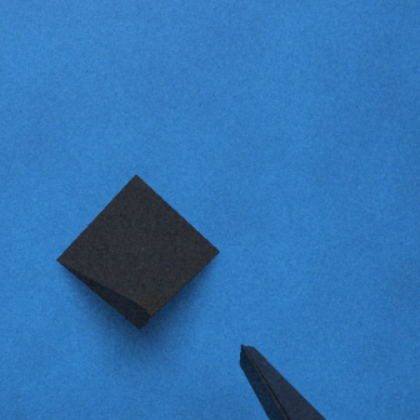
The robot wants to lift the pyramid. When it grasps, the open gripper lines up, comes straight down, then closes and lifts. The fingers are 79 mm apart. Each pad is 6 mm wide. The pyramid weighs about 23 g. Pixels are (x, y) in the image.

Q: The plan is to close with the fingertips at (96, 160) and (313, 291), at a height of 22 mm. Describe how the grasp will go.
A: The fingers miss it, and close on air.
